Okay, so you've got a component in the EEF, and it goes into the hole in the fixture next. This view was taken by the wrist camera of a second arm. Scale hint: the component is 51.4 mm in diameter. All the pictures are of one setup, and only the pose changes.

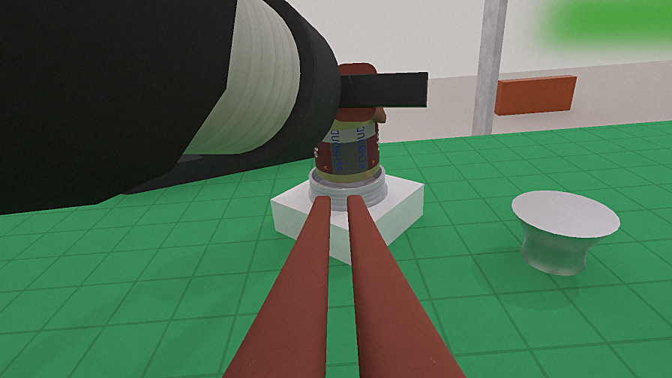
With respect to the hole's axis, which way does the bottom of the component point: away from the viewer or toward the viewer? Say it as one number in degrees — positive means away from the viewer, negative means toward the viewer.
+2
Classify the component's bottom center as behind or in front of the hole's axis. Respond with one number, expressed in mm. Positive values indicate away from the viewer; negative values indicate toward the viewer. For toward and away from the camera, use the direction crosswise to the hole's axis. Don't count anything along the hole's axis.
-7.3

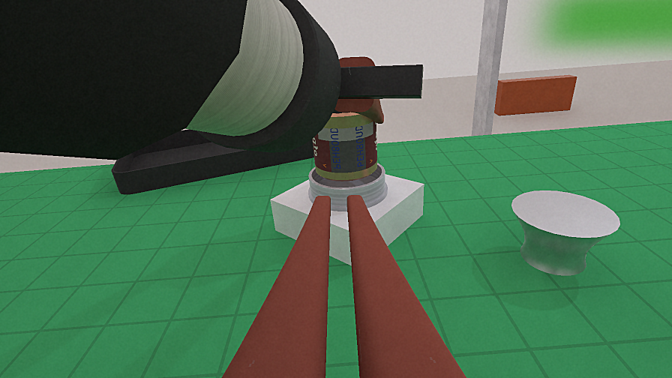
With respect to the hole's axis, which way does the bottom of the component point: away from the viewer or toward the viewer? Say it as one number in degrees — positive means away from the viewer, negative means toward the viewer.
0
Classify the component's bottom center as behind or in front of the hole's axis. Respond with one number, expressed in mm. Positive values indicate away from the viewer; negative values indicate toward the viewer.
0.0

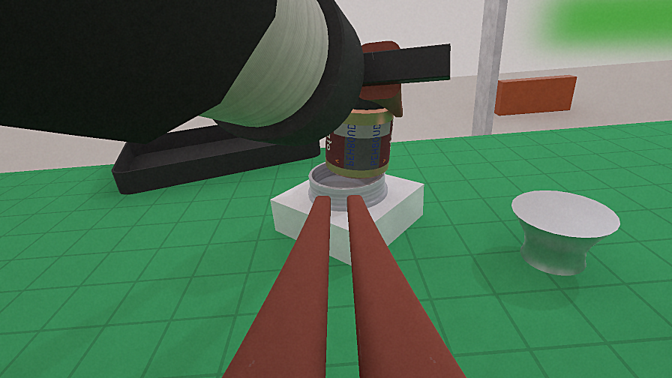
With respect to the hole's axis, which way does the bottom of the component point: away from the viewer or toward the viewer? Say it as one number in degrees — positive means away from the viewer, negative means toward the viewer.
+2
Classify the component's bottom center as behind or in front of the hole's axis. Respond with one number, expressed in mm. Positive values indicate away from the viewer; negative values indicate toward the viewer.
-3.2

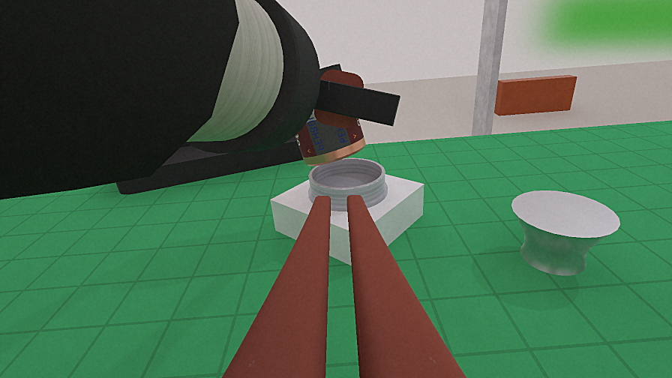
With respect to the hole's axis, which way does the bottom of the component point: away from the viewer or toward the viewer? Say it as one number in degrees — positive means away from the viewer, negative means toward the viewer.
-11
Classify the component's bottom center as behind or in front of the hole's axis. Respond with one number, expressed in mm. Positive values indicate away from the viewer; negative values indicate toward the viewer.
-4.3

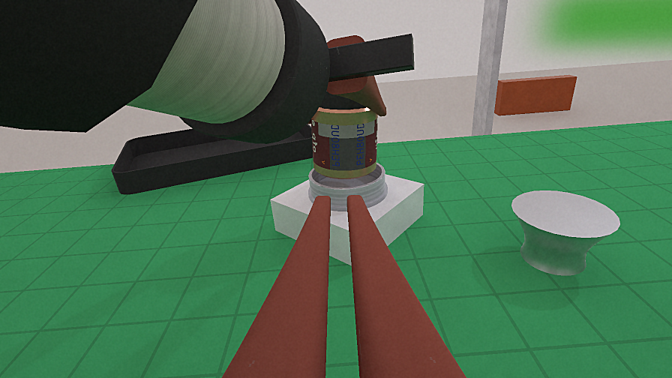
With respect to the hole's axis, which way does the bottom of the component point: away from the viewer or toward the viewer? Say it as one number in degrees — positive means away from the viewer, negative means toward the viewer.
0
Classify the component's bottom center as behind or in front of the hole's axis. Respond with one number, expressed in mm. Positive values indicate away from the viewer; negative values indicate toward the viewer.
-3.1

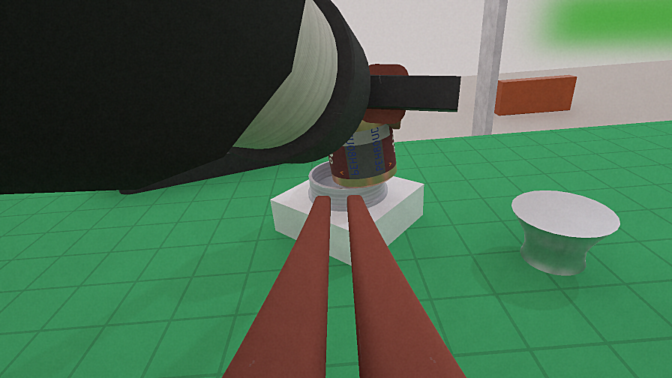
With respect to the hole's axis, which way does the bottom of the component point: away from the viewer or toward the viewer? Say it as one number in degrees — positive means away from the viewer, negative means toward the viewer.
-2
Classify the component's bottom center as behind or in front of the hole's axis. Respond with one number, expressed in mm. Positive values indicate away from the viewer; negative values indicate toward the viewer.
-14.6

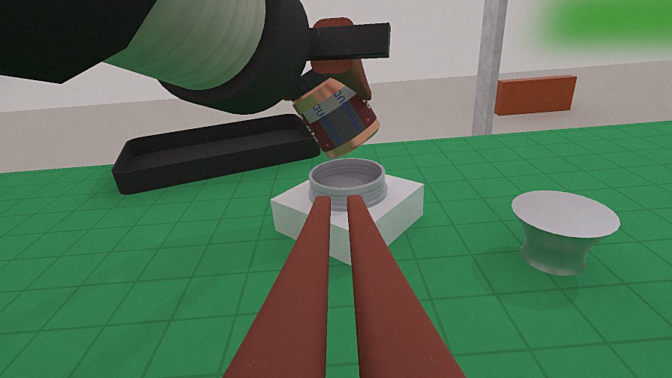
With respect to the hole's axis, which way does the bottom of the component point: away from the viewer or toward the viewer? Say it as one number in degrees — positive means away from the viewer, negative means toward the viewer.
-6
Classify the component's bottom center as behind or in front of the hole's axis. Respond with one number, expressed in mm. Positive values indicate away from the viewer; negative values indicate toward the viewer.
+4.8

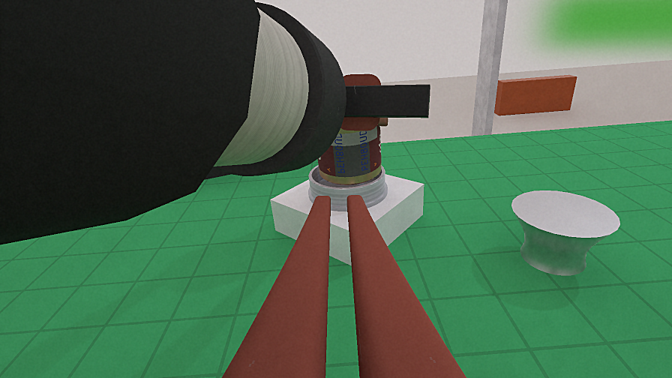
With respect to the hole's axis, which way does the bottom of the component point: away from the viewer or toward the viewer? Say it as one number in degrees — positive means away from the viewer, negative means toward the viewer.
+3
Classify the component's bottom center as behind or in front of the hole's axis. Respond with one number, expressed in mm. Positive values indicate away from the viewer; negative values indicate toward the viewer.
-2.3
